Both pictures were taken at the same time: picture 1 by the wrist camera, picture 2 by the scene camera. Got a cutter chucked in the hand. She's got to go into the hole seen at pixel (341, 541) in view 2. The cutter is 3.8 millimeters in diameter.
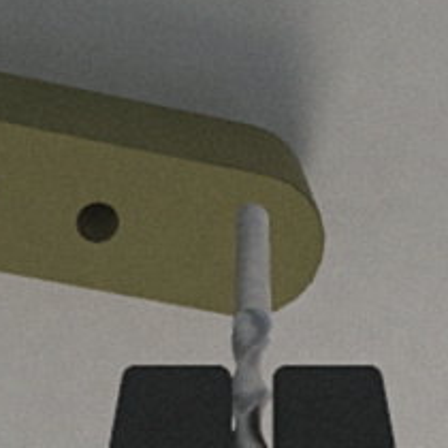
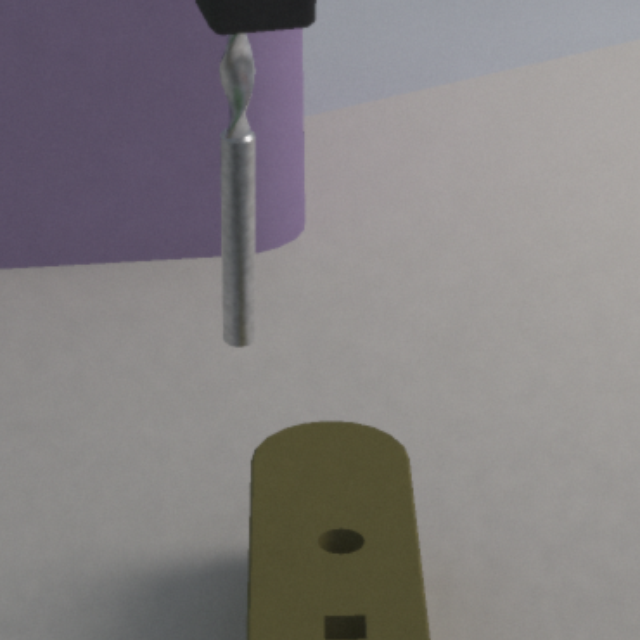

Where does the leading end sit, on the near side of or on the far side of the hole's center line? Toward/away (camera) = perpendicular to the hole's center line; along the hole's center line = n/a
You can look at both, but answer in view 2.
far side
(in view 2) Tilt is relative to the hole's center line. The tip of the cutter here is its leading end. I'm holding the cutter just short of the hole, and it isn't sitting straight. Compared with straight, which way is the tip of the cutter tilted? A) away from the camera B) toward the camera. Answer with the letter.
A
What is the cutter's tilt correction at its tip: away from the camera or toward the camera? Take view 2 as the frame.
The tip needs 6° toward the camera.
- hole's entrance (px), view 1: x=97, y=222
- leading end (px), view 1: x=251, y=218
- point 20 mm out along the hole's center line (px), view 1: x=96, y=293
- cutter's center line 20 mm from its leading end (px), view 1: x=251, y=298
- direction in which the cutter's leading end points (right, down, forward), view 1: [0.00, -0.19, 0.98]
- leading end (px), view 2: x=239, y=340
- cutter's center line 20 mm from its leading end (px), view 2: x=237, y=184
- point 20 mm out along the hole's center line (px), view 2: x=340, y=386
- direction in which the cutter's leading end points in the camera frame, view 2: [-0.02, 0.76, 0.65]
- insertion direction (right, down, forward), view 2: [0.01, 0.82, 0.57]
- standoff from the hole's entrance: 18 mm
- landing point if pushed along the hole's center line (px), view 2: x=244, y=476
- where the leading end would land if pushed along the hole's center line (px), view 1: x=236, y=161
